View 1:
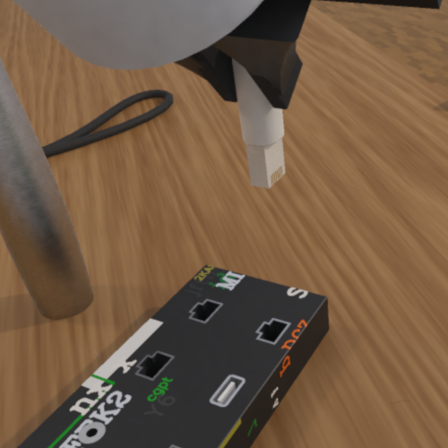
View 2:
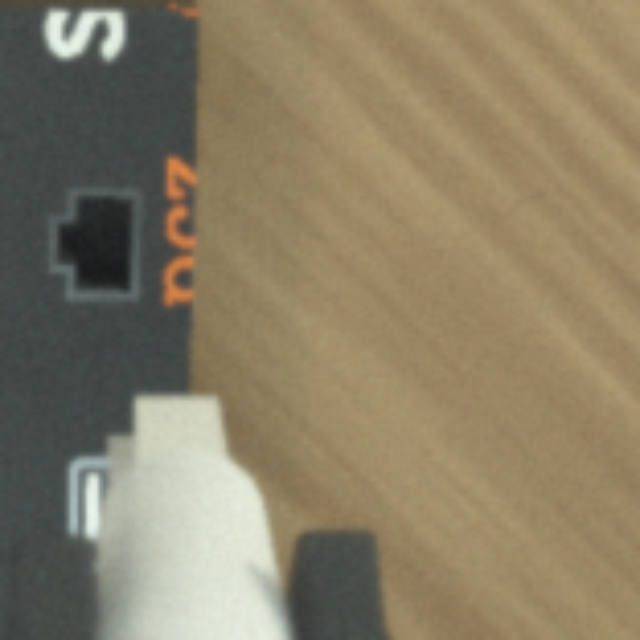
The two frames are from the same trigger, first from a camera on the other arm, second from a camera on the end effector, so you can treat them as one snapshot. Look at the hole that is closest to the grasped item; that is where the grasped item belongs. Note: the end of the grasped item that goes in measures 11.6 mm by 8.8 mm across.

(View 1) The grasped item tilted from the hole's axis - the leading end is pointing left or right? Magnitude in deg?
0°

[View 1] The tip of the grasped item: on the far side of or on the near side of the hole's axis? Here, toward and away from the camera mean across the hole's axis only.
near side

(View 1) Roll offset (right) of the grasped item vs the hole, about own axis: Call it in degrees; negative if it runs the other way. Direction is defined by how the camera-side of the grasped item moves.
1

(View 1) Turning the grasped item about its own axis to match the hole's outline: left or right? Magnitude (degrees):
left, 1°

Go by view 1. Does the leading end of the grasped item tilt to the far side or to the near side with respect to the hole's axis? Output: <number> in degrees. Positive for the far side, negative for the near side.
0
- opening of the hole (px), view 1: [273, 331]
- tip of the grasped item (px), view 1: [268, 179]
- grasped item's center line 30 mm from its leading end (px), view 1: [258, 91]
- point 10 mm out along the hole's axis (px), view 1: [271, 312]
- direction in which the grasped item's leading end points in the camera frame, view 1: [0.03, 0.80, 0.60]
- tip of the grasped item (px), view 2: [175, 463]
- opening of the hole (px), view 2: [103, 244]
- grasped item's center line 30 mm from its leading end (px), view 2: [190, 625]
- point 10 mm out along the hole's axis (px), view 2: [103, 264]
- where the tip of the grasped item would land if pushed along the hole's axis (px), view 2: [156, 253]
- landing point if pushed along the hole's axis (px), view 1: [286, 336]
